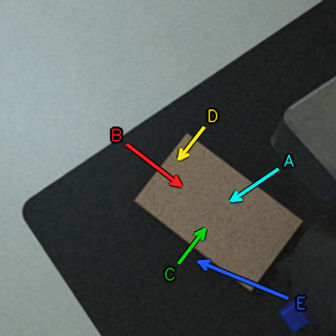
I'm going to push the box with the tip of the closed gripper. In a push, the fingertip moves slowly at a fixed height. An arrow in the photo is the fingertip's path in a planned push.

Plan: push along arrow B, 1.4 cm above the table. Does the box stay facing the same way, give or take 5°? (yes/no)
yes
